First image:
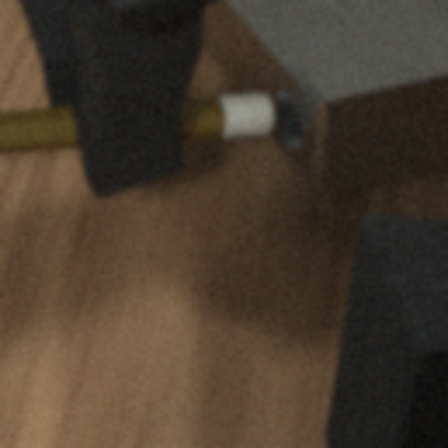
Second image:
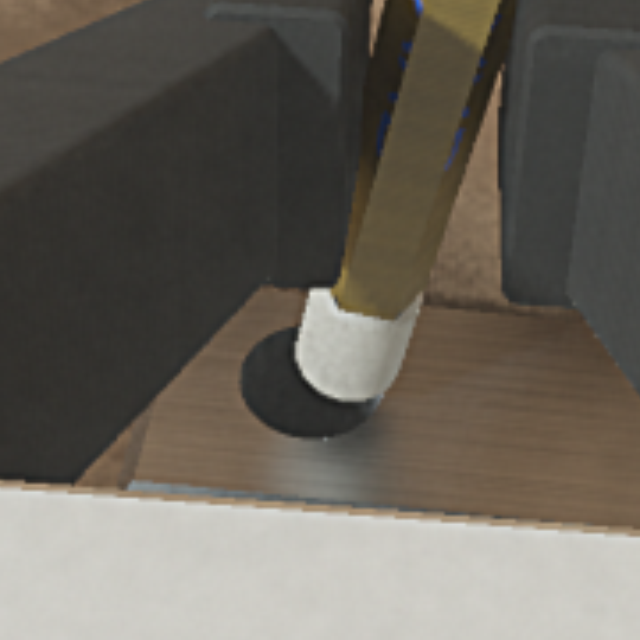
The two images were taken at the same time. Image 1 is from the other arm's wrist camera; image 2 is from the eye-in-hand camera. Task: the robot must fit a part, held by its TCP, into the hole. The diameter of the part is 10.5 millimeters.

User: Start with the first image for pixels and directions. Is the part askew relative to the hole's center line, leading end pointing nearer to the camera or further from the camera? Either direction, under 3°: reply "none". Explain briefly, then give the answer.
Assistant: If it were straight, the part would be seen about 70° from end-on
It's seen about 70° from end-on
Its rear end leans 70 - 70 = 0°
Answer: none
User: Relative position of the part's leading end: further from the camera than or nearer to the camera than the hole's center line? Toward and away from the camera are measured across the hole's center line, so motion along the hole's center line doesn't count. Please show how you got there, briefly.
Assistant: The first image: leading end at (268, 113), hole at (289, 120)
The second image: leading end at (346, 359), hole at (311, 379)
Let g be the gap along the axis, d the offset away from the first image's camera, and s the offset downward in the first image
s ≈ -2.7 mm
In the first image it looks 4.7 mm out along the axis: 0.93 g + 0.36 d = 4.7
In the second image it looks 3.3 mm across the axis (right is positive): 0.81 d - 0.59 s = 3.3
Solving: g = 4.2 mm, d = 2.1 mm
Answer: further
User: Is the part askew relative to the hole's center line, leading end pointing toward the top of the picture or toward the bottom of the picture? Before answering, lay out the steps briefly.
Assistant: Leading end at (268, 113)
50 mm back along its center line: (73, 127)
If it were straight, that would be at (79, 159)
The difference has a component of 32.3 px toward the top of the picture
At about 4.13 px/mm, that's 32.3 / 4.13 = 7.8 mm
Its rear end leans asin(7.8 / 50) = 9° that way, so its leading end points toward the bottom of the picture
Answer: down
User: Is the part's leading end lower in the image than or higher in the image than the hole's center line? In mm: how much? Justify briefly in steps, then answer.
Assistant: Leading end at (268, 113), hole at (289, 120)
Gap along the axis ≈ 4.3 mm
Pushed straight in, it lands at (283, 110)
Its miss has a component of 10.7 px toward the top of the picture
Scale that way ≈ 3.96 px/mm
Offset = 10.7 / 3.96 = 2.7 mm
Answer: higher, 2.7 mm
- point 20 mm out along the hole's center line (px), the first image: (215, 137)
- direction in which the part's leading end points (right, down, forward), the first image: [0.98, -0.09, 0.19]
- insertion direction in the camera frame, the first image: [0.95, -0.25, 0.18]
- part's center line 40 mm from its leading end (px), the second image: (435, 62)
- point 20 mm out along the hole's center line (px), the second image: (328, 229)
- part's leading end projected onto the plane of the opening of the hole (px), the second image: (343, 389)
